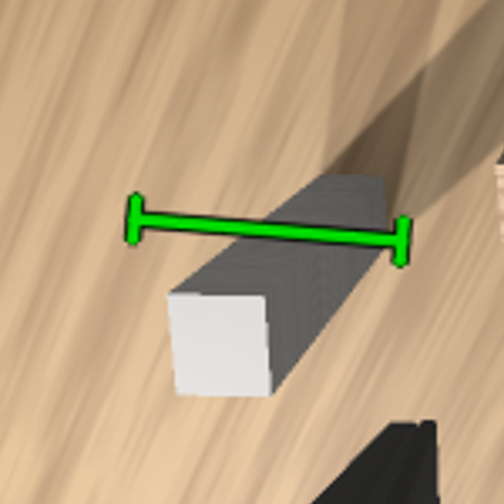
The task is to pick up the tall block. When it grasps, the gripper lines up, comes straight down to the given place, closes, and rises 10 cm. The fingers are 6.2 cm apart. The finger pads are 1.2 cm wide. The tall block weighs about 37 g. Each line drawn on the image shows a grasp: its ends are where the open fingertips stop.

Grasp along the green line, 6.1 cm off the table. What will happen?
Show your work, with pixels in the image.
Open fingertips: (134, 219) and (401, 241)
Way in: clear.
The fingers overlap it by 3.9 cm from their tips.
Width at the pads: 1.9 cm
Once gripped, the pads press on it head-on.
Weight: about 37 g
Center of mass: (300, 264), 1.0 cm horizontally from the middle of where it's gripped
The pads can hold that.
Answer: It's held firmly, and lifts cleanly.
